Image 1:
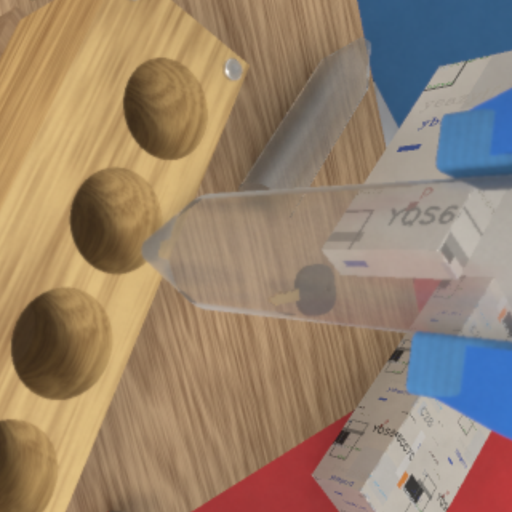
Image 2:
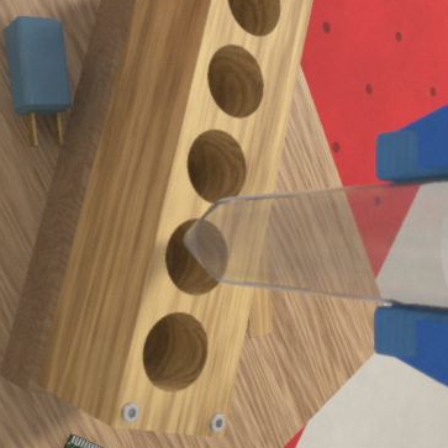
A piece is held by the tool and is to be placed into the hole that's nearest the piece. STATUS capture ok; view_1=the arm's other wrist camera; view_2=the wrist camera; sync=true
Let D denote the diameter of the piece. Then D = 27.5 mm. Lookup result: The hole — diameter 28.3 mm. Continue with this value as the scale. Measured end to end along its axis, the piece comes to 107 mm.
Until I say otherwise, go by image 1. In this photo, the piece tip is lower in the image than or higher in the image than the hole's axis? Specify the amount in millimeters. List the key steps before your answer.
Tip at (152, 250), hole at (118, 220)
Gap along the axis ≈ 6.9 mm
Pushed straight in, it lands at (138, 250)
Its miss has a component of 29.6 px toward the bottom of the picture
Scale that way ≈ 3.76 px/mm
Offset = 29.6 / 3.76 = 7.9 mm
Final answer: 7.9 mm lower
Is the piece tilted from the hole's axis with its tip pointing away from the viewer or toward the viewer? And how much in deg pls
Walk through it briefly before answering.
Tip at (152, 250)
50 mm back along its center line: (294, 253)
If it were straight, that would be at (283, 251)
The difference has a component of 10.7 px away from the viewer
At about 3.51 px/mm, that's 10.7 / 3.51 = 3.0 mm
Its rear end leans asin(3.0 / 50) = 3° that way, so its tip points toward the viewer
Final answer: 3° toward
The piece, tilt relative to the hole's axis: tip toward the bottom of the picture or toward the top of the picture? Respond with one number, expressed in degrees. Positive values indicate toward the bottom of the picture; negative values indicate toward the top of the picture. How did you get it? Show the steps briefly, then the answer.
Tip at (152, 250)
50 mm back along its center line: (294, 253)
If it were straight, that would be at (283, 251)
The difference has a component of 3.1 px toward the bottom of the picture
At about 4.78 px/mm, that's 3.1 / 4.78 = 0.6 mm
Its rear end leans asin(0.6 / 50) = 1° that way, so its tip points toward the top of the picture
Final answer: -1
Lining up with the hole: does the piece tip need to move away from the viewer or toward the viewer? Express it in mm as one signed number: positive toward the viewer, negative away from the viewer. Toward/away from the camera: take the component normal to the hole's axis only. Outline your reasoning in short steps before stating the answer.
Image 1: tip at (152, 250), hole at (118, 220)
Image 2: tip at (191, 239), hole at (197, 256)
Let g be the gap along the axis, d the offset away from image 1's camera, and s the offset downward in image 1
s ≈ 7.9 mm
In image 1 it looks 8.5 mm out along the axis: 0.51 g + 0.86 d - 0.03 s = 8.5
In image 2 it looks -2.4 mm out along the axis: 0.59 g - 0.77 d - 0.23 s = -2.4
Solving: g = 6.9 mm, d = 6.1 mm
Final answer: +6.1
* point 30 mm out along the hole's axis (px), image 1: (184, 217)
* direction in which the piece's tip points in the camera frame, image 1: [-0.63, 0.00, 0.78]
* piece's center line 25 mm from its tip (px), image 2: (234, 240)
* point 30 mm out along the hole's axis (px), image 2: (252, 259)
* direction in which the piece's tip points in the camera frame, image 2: [-0.53, 0.01, 0.85]
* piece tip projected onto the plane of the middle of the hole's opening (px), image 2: (180, 239)
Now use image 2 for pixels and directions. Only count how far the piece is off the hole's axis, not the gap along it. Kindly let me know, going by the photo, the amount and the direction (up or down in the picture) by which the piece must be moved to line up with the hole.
Down, 6.0 mm
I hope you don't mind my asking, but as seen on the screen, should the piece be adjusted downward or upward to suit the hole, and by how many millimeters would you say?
Downward, 6.0 mm
